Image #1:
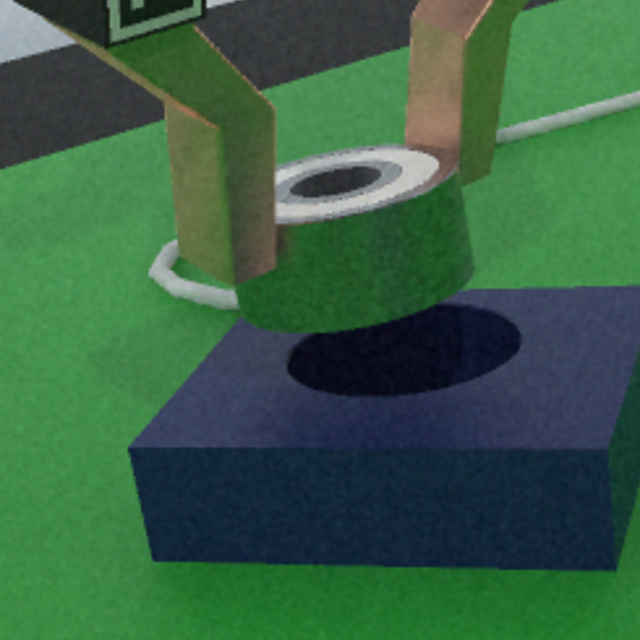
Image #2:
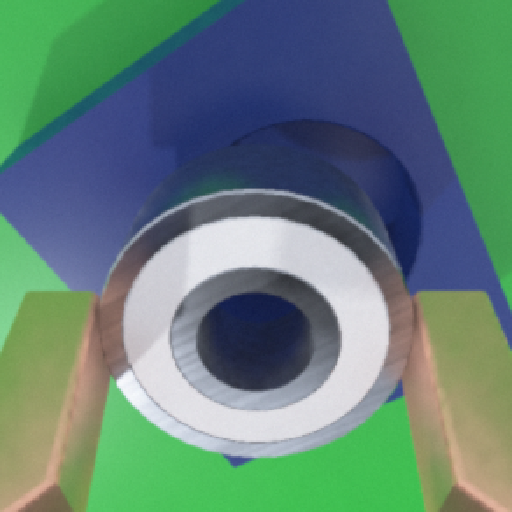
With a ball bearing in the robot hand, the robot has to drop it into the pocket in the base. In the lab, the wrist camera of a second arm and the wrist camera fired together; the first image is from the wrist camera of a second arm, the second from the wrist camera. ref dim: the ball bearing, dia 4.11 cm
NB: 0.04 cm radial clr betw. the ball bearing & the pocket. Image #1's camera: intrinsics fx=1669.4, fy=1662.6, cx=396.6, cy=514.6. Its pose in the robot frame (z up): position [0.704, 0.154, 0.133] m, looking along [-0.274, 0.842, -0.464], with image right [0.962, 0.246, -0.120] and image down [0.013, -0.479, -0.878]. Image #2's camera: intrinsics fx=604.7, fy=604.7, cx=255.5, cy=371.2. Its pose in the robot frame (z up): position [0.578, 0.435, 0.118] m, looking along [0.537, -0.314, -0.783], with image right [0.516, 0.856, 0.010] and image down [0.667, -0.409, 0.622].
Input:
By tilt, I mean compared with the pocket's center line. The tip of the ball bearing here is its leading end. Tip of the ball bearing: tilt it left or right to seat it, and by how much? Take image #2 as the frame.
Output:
Left by 2°
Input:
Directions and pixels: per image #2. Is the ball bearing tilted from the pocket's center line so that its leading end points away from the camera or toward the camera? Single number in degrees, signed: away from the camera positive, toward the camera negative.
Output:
3
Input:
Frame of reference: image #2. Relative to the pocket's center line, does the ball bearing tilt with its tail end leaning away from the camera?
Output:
No
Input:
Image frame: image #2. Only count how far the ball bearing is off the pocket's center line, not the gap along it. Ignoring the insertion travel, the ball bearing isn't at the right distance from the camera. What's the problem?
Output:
It's too close to the camera.
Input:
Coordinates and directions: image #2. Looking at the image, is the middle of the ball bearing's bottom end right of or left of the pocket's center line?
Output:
Left
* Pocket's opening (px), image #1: (403, 347)
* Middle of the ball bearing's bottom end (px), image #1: (356, 286)
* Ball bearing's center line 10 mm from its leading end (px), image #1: (345, 230)
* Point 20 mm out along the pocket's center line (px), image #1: (390, 239)
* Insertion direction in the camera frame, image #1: [0.12, 0.88, 0.46]
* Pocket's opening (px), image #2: (301, 246)
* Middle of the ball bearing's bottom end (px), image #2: (258, 279)
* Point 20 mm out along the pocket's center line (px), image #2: (310, 307)
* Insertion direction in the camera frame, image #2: [-0.01, -0.62, 0.78]
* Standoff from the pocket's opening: 13.9 mm
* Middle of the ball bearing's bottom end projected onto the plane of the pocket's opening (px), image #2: (257, 239)
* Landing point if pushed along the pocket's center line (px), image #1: (367, 360)
